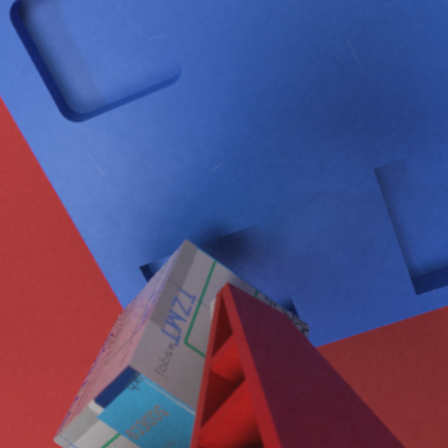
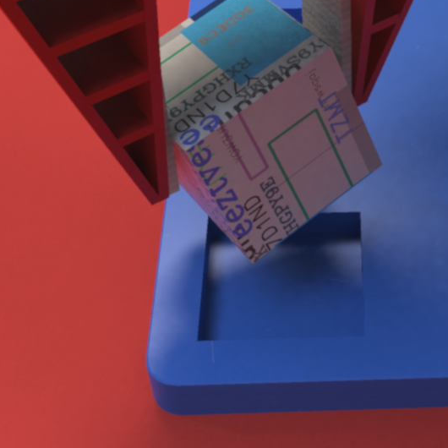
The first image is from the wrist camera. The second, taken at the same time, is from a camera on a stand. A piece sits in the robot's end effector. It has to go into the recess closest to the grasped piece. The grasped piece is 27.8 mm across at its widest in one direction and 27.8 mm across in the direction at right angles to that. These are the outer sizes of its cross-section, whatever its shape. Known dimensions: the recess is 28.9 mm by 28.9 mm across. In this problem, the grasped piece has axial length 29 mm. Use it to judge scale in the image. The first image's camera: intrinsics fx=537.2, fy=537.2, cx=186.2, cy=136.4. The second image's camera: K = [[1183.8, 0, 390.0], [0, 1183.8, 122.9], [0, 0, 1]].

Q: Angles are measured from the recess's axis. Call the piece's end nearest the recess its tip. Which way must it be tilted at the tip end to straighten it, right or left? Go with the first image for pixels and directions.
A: left
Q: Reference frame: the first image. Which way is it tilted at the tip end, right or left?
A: right
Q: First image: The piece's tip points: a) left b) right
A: b
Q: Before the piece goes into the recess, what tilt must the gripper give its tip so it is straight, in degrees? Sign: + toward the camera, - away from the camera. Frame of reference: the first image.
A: -6°
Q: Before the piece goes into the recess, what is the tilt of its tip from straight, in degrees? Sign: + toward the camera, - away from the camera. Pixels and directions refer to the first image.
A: +6°
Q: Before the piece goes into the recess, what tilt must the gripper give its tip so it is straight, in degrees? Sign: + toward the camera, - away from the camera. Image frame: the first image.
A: -6°
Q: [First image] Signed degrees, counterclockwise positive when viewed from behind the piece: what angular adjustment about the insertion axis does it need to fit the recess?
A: -34
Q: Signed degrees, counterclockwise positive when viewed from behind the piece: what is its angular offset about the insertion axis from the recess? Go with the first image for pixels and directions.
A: +34
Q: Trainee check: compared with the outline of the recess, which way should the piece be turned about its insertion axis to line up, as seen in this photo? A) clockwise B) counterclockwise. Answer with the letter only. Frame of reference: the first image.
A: A
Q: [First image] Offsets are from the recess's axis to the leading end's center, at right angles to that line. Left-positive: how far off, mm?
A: 3.0 mm
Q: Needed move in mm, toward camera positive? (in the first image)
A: -7.7 mm
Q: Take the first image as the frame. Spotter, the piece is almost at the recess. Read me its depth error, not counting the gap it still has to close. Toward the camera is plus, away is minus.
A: +7.7 mm
